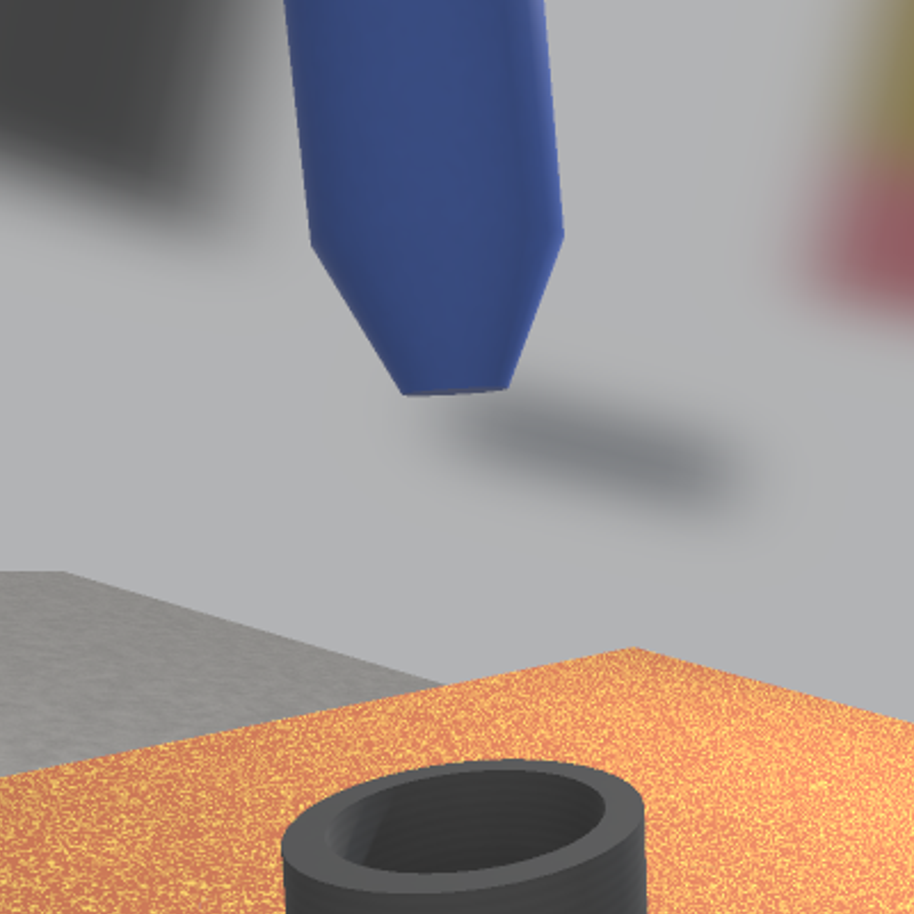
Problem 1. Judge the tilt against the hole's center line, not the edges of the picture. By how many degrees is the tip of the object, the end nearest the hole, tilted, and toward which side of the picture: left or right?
3° to the right
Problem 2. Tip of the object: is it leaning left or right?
Right.
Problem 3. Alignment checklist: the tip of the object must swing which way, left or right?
left
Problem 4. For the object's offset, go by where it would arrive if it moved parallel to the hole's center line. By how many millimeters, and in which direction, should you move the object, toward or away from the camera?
6 mm toward the camera
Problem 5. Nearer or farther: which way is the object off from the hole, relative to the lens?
Farther
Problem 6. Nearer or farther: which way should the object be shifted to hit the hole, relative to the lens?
Nearer
